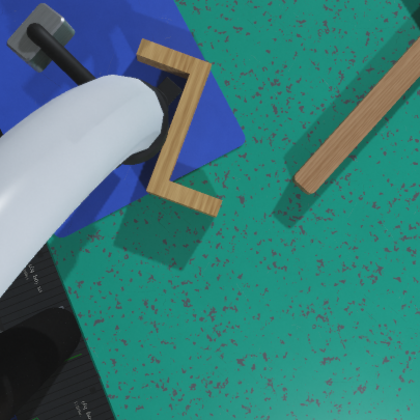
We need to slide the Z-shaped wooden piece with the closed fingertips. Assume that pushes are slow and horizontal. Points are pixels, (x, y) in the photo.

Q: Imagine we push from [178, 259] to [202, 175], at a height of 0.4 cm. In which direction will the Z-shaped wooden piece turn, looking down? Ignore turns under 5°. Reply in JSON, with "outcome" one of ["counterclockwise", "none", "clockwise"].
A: {"outcome": "counterclockwise"}
